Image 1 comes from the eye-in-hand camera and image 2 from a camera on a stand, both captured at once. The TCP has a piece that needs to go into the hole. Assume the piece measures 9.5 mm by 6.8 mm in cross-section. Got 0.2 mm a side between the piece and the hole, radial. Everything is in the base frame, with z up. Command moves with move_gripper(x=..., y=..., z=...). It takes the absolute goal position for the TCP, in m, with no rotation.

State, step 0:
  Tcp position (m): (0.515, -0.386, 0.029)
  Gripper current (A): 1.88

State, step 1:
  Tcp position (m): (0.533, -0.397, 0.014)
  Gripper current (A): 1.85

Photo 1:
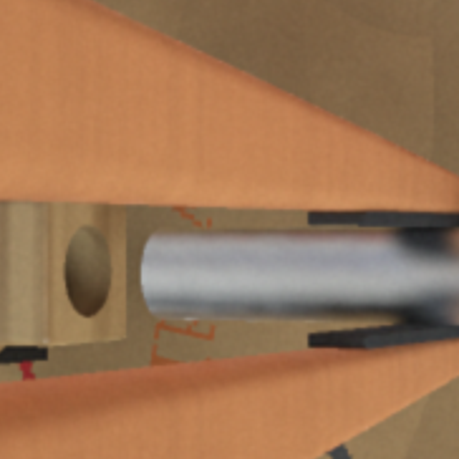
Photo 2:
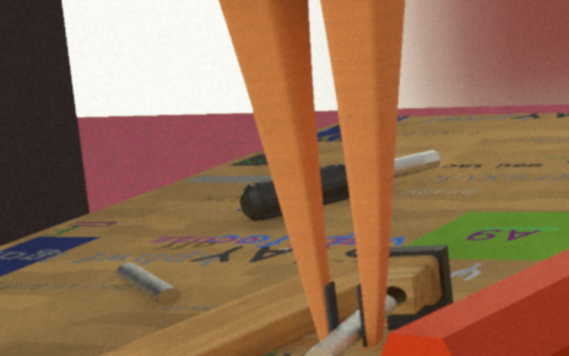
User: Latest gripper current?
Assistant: 1.85 A

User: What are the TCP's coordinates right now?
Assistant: (0.533, -0.397, 0.014)

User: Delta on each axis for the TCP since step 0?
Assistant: (0.018, -0.011, -0.015)
